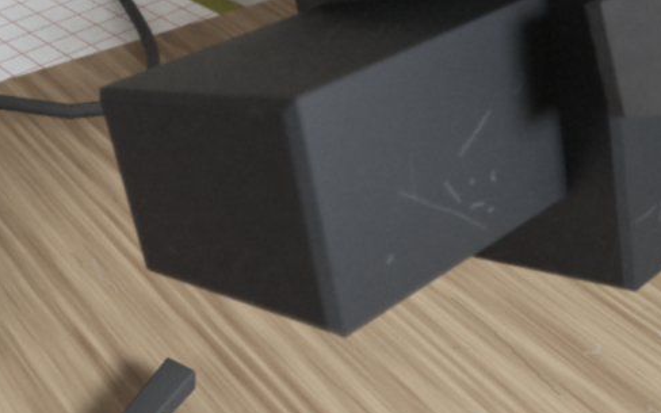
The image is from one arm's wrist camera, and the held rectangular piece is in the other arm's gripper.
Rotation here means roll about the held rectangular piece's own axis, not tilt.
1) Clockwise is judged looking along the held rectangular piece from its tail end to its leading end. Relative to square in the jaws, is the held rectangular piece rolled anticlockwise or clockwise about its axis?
Anticlockwise
